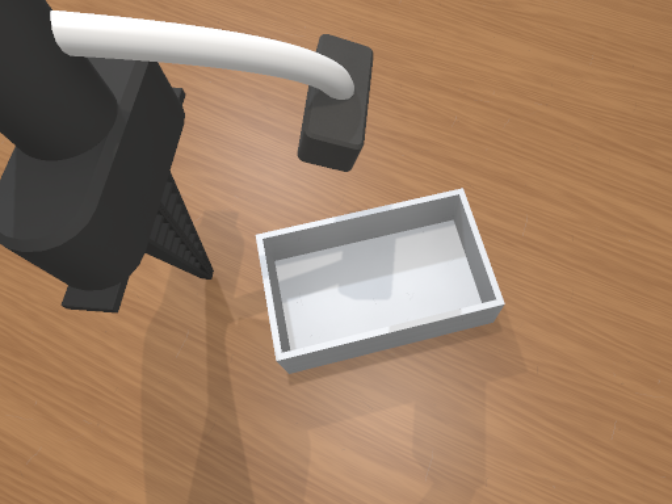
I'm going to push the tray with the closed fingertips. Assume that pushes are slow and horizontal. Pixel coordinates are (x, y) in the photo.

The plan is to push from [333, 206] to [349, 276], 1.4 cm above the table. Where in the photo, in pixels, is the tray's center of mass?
[377, 282]

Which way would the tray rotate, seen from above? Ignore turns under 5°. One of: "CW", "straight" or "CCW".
CCW
